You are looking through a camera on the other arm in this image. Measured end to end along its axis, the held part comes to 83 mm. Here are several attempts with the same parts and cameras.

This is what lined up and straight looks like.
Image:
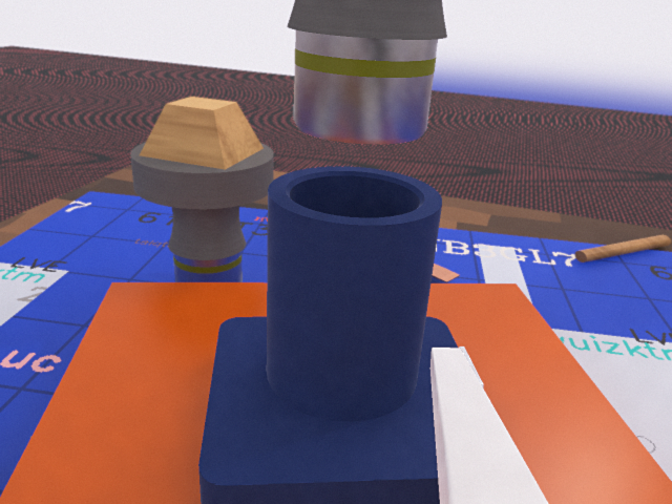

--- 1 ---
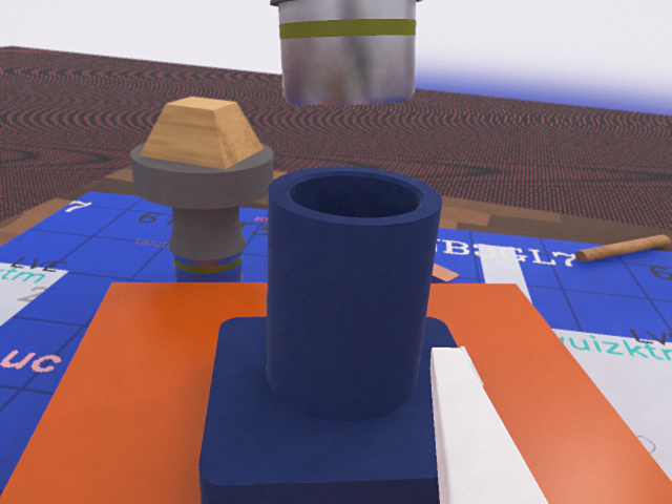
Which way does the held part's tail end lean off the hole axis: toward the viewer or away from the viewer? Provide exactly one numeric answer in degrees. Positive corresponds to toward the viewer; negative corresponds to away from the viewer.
-5.9
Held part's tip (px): (348, 99)
